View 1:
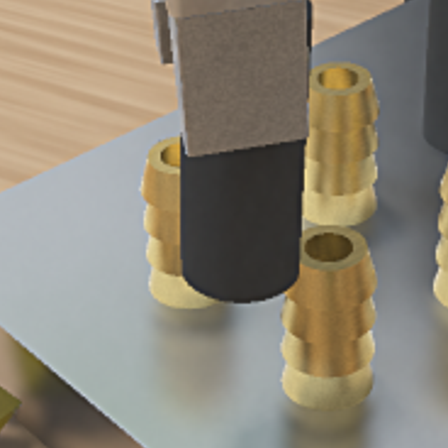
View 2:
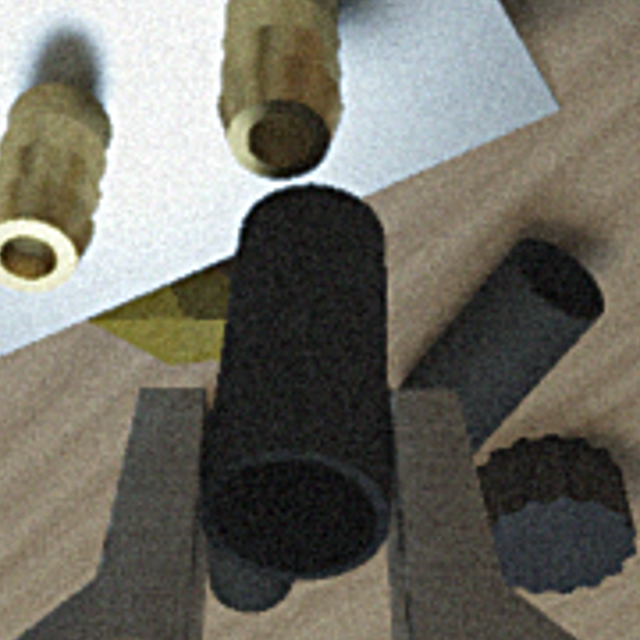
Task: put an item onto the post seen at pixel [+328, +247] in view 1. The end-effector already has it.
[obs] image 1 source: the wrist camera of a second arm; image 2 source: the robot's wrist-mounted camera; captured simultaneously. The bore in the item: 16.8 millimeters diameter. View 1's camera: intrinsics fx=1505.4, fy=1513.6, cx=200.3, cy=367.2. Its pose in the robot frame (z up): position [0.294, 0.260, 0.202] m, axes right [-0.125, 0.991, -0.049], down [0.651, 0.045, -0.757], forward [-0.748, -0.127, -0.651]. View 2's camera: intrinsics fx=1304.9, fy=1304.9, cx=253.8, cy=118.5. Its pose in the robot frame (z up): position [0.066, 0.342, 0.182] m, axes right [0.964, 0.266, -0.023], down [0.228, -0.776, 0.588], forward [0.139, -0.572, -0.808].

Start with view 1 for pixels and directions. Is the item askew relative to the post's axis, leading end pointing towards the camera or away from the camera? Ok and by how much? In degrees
Towards, 4 degrees
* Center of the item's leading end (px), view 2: (311, 241)
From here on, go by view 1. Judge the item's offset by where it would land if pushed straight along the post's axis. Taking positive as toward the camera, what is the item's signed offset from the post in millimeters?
+7.0 mm
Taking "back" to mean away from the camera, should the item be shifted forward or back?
back
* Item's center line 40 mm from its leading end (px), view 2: (296, 478)
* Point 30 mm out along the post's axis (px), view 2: (277, 313)
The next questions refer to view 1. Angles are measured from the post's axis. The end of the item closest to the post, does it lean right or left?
It leans left.
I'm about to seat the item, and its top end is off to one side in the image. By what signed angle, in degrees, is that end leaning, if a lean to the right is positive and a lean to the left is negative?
3°
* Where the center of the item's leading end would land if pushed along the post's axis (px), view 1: (240, 274)
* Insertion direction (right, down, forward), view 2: [0.02, -0.59, 0.81]
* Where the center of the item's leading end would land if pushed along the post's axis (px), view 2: (311, 236)
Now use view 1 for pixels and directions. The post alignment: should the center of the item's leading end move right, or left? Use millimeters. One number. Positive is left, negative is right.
-14.6
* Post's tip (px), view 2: (279, 140)
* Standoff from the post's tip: 0.9 mm
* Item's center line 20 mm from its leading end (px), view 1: (242, 161)
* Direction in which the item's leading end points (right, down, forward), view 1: [0.00, 0.80, 0.60]
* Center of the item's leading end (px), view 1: (240, 270)
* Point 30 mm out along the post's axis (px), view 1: (329, 87)
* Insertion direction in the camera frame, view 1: [0.05, 0.76, 0.65]
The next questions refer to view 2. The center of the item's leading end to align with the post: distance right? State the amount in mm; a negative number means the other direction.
-4.0
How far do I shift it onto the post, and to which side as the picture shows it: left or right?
4.0 mm to the left
